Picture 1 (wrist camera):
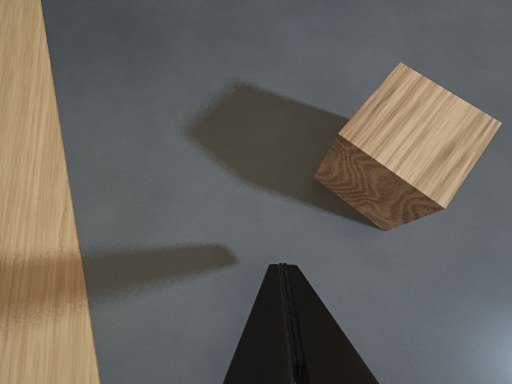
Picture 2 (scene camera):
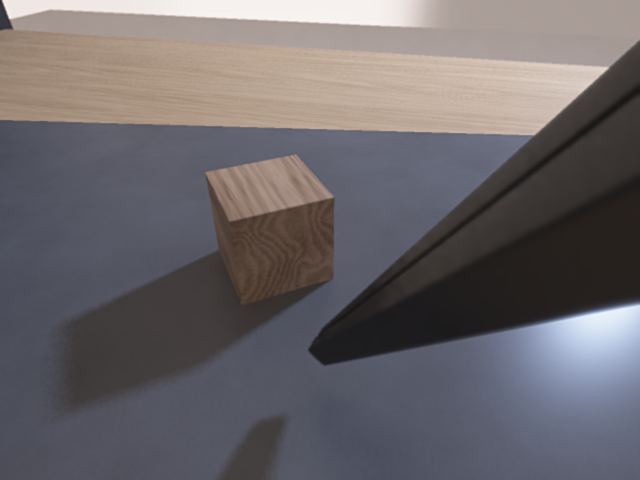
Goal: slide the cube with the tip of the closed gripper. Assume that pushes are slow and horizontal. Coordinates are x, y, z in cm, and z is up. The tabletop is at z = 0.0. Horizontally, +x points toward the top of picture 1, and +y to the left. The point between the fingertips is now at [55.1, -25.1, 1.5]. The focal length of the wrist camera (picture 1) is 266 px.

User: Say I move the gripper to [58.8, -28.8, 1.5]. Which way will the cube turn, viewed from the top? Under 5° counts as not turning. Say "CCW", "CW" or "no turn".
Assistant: no turn
